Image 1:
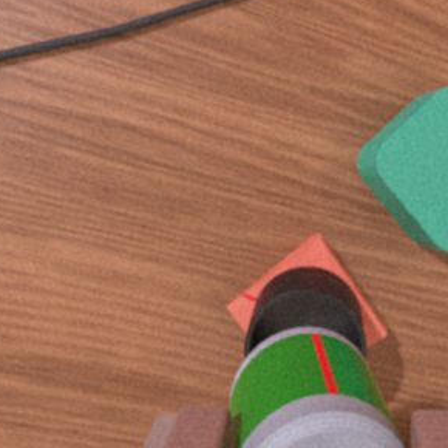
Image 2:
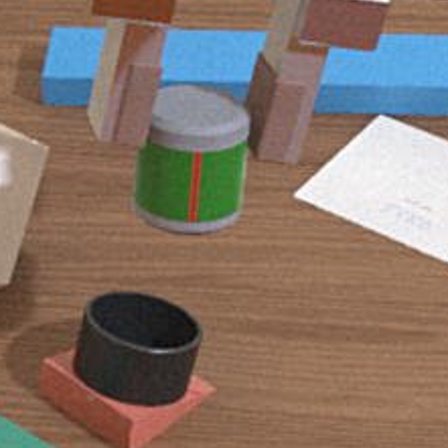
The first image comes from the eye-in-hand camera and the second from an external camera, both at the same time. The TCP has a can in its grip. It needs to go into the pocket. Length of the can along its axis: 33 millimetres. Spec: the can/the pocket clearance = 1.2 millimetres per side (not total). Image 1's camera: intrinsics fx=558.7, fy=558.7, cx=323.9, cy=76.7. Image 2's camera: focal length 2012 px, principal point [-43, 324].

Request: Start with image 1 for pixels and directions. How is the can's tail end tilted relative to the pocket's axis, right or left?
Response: Right

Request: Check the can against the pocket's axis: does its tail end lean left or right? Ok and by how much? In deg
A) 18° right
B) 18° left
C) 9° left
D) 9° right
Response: D

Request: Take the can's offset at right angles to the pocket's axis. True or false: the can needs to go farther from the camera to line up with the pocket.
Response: True

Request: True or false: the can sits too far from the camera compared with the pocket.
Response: False
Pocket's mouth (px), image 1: [305, 350]
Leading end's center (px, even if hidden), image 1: [301, 393]
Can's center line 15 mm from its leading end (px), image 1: [311, 439]
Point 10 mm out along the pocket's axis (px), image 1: [304, 369]
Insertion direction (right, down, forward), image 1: [-0.01, -0.03, 1.00]
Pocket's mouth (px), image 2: [144, 320]
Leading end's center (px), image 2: [185, 212]
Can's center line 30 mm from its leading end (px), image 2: [194, 115]
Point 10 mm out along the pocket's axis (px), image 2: [151, 291]
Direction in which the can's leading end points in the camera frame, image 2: [-0.02, 0.86, 0.51]
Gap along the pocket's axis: 43.2 mm
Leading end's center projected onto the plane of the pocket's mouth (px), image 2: [152, 342]
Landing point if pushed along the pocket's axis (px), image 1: [306, 306]
